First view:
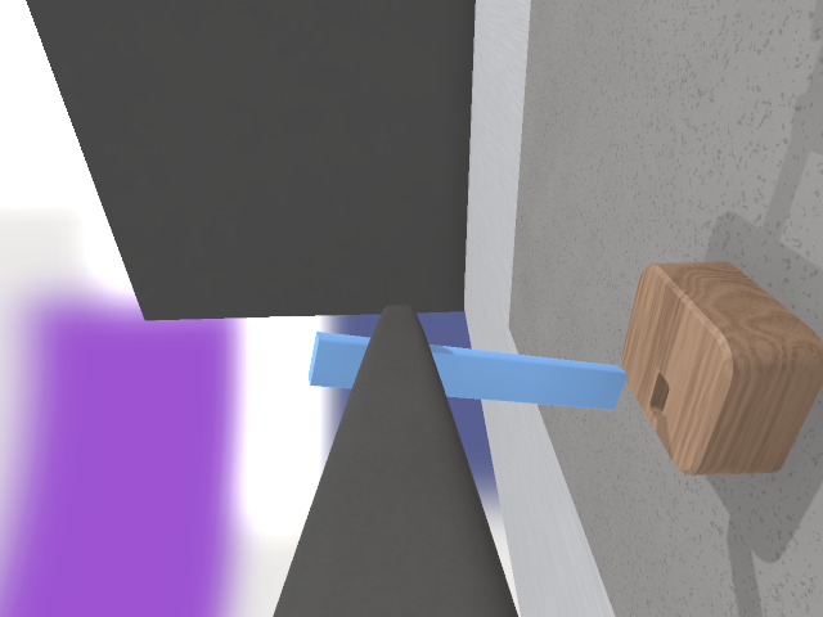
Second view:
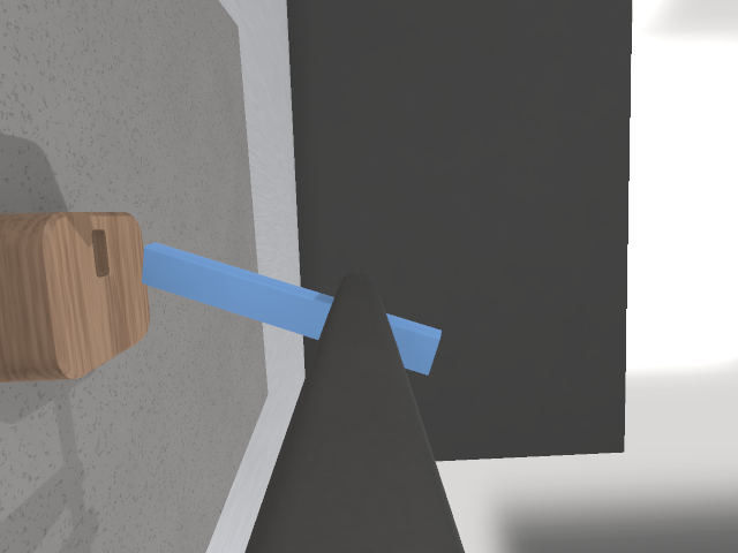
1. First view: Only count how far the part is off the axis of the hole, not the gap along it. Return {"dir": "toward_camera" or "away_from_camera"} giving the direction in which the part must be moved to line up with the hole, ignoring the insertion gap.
{"dir": "away_from_camera"}
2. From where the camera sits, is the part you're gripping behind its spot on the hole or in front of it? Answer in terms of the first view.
In front
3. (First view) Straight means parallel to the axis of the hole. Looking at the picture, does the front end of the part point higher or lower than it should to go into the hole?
lower
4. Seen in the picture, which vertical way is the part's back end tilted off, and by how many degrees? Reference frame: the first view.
Up, 6°
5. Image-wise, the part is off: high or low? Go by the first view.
High
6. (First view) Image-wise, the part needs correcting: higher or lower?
Lower
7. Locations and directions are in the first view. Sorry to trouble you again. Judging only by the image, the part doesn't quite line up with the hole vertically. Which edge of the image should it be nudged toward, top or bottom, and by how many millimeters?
Bottom, 3.1 mm
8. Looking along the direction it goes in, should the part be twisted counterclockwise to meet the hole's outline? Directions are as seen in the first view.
No.
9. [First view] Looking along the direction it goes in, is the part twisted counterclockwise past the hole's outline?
Yes.
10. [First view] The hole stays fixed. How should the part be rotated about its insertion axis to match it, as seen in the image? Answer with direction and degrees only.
clockwise 12 degrees
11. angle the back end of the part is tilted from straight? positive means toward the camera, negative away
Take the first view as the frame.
+20°
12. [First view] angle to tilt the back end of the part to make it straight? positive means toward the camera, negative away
-20°
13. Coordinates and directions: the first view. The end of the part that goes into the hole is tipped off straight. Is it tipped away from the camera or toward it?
away
